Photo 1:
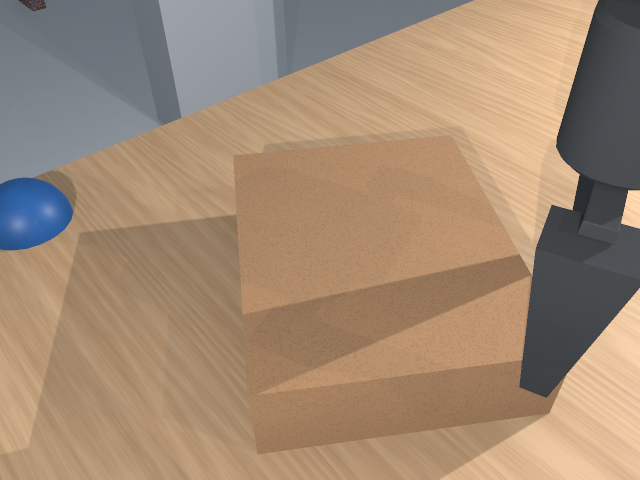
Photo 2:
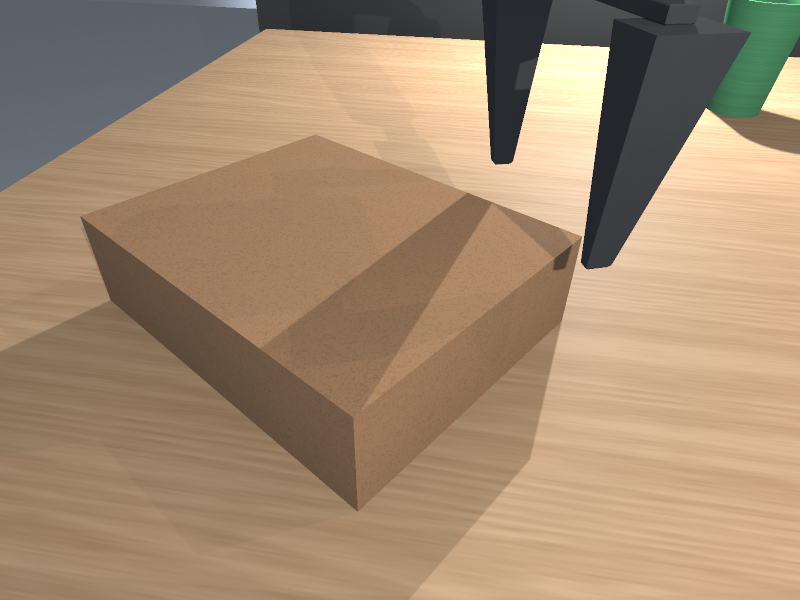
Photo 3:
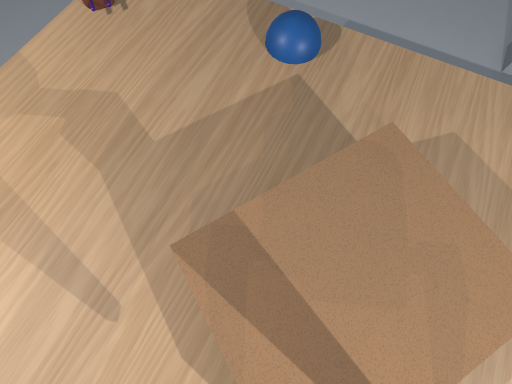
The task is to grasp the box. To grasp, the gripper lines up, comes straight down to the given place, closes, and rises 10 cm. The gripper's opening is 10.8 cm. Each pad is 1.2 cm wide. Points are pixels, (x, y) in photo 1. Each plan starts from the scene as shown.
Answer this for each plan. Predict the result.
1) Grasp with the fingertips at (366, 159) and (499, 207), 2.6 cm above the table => It slips out as the fingers close.
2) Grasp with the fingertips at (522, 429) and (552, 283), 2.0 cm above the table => It slips out as the fingers close.
